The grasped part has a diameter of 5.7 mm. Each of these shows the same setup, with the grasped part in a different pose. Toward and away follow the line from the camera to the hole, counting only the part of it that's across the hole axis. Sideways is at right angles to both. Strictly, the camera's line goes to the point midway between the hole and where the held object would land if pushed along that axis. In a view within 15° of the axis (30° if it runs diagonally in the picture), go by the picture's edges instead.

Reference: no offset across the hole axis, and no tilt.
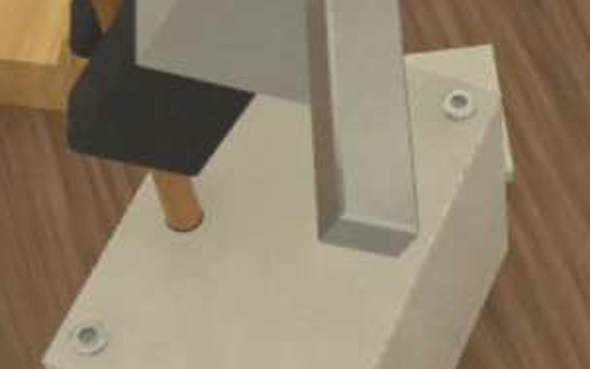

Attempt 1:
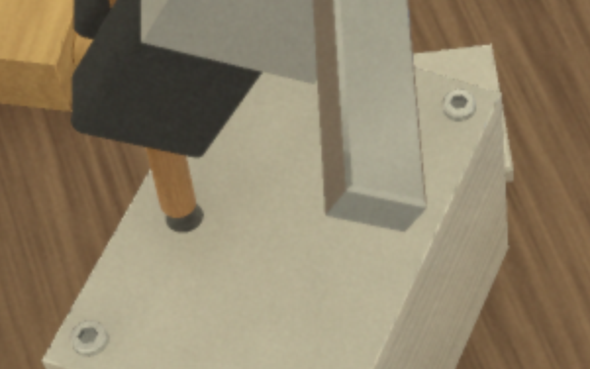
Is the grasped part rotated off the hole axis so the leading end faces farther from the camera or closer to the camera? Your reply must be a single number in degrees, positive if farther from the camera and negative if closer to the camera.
0
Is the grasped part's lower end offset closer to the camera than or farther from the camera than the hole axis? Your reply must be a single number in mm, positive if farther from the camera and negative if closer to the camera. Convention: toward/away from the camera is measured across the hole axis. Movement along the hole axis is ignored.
1
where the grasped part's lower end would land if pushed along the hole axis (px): x=180, y=211

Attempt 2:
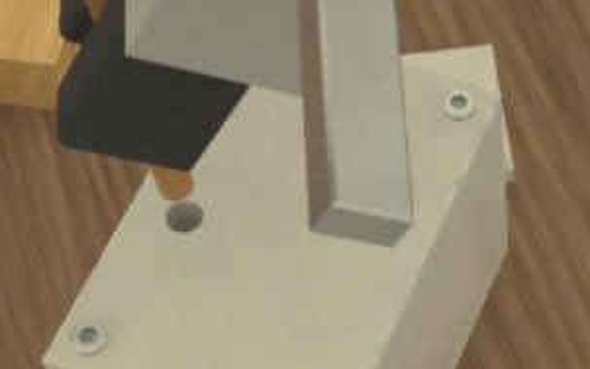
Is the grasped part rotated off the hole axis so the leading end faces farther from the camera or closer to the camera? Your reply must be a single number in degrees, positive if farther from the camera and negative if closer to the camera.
5
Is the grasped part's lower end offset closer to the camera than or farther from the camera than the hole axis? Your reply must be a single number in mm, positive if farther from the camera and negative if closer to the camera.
2
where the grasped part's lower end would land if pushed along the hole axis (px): x=183, y=208

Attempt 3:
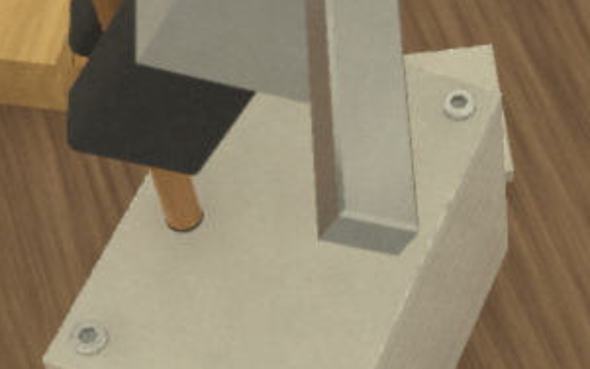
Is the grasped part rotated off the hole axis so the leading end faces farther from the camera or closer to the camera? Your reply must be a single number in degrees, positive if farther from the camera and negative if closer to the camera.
0
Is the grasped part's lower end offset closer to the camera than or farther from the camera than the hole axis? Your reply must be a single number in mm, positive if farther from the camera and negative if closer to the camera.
0
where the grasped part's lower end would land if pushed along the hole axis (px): x=184, y=216

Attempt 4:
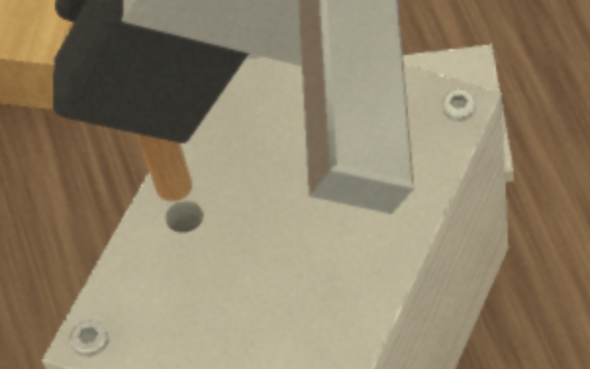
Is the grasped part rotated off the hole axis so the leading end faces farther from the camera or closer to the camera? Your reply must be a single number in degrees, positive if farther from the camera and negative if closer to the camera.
0
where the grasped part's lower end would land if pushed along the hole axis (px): x=183, y=216
